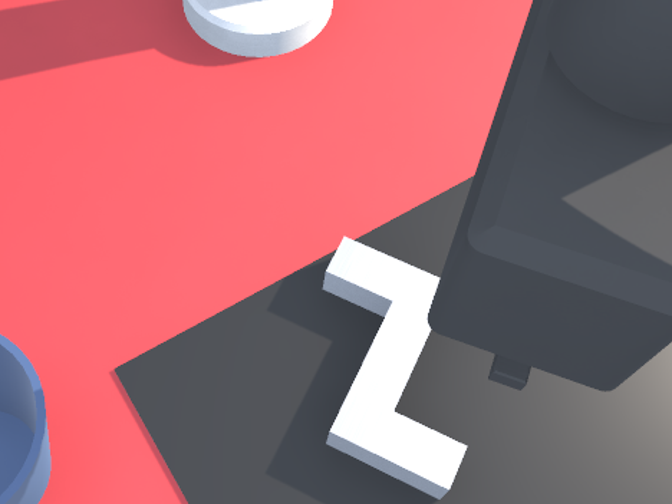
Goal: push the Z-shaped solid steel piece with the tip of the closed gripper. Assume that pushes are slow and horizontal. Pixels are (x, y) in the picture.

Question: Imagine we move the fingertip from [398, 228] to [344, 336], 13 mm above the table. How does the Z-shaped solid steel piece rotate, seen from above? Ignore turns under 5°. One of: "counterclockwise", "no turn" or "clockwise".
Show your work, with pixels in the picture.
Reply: In the picture, it goes mostly down.
The center of mass is at [389, 362].
The push's line passes left of the center of mass.
Pushing down, left of the center of mass, turns it counterclockwise.
Answer: counterclockwise
